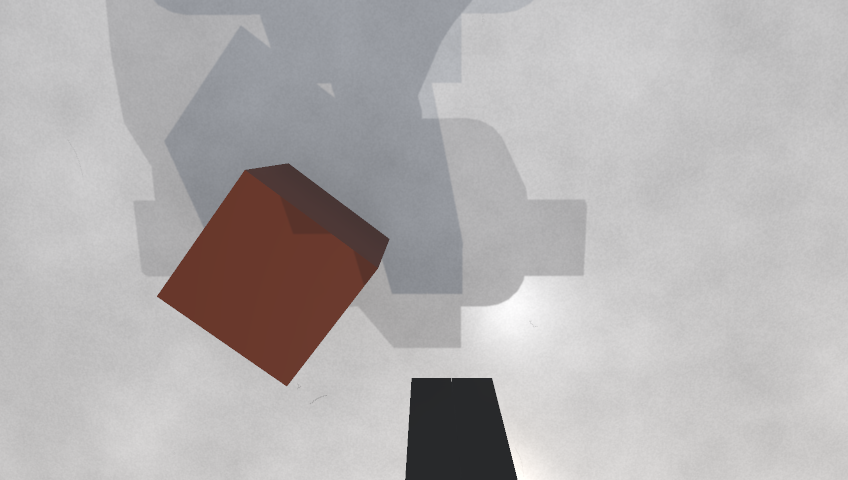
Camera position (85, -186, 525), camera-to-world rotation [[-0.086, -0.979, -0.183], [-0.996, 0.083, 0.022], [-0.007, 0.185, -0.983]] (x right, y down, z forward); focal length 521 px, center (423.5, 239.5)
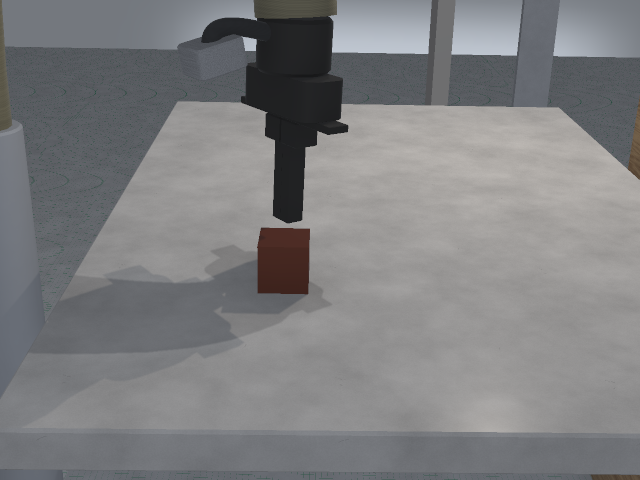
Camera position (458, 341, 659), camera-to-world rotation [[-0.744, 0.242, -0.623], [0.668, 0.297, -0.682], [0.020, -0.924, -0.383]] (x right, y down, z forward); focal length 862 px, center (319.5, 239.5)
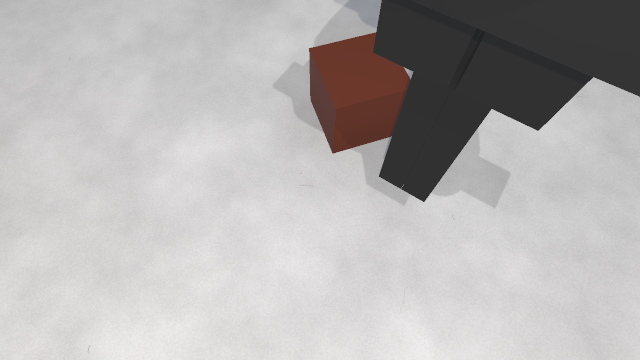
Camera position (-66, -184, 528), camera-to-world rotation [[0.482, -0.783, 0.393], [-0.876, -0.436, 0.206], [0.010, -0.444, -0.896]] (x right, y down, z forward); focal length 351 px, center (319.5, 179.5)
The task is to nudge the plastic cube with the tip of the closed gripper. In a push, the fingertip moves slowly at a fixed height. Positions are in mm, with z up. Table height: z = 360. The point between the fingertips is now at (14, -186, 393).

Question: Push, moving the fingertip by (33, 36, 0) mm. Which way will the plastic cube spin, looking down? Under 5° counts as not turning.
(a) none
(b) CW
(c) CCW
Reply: a

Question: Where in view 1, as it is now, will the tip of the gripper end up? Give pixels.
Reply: (304, 296)

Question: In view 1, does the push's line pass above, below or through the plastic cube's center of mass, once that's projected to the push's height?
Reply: Through it

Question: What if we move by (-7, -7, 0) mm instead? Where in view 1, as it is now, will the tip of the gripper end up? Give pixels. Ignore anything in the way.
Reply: (479, 422)

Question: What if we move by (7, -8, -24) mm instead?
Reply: (472, 341)

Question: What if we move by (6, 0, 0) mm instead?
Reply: (449, 381)
